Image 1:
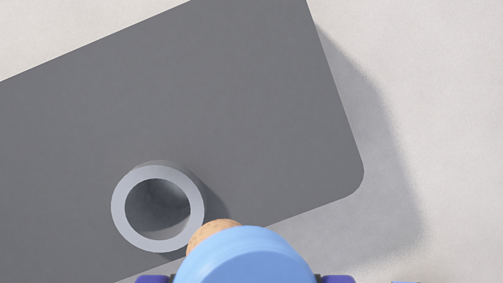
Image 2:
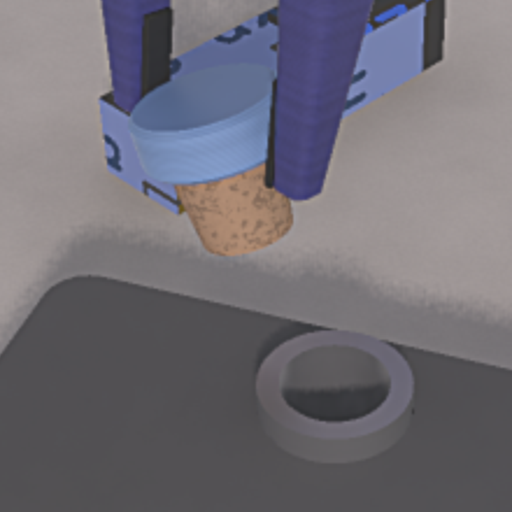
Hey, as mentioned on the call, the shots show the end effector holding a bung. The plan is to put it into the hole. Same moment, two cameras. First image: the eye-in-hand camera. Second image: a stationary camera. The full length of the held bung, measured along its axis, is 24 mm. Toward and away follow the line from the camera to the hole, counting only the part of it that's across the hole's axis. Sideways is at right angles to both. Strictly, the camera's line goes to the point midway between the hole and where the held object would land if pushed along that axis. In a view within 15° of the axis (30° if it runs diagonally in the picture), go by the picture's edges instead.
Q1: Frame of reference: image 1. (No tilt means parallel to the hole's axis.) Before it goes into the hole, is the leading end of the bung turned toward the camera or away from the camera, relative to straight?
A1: away
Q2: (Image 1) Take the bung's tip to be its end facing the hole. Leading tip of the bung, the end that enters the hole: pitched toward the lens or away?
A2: Away
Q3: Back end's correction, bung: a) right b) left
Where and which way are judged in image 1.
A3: b
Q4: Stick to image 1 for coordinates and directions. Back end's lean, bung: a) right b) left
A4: a
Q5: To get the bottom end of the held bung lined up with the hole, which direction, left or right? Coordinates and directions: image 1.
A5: left
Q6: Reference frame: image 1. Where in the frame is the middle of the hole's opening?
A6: [157, 209]
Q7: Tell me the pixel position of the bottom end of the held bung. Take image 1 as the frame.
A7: [220, 251]
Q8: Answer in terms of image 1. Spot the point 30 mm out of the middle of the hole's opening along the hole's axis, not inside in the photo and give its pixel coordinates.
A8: [122, 266]
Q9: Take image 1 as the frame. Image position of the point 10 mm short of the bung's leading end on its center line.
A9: [231, 273]
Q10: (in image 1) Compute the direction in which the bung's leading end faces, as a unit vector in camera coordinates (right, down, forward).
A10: [-0.31, -0.18, 0.94]
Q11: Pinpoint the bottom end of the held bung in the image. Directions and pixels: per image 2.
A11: [248, 231]
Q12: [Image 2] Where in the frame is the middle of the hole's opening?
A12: [335, 382]
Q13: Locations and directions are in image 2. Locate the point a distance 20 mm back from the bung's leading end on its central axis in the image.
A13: [212, 120]
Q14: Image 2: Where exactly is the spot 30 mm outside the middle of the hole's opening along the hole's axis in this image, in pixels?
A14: [334, 243]
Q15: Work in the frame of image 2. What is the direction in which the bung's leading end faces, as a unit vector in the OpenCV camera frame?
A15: [0.22, 0.80, 0.56]
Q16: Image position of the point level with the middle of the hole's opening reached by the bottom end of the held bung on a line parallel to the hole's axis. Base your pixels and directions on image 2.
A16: [253, 329]
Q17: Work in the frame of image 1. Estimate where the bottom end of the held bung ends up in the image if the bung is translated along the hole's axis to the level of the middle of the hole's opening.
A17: [226, 213]
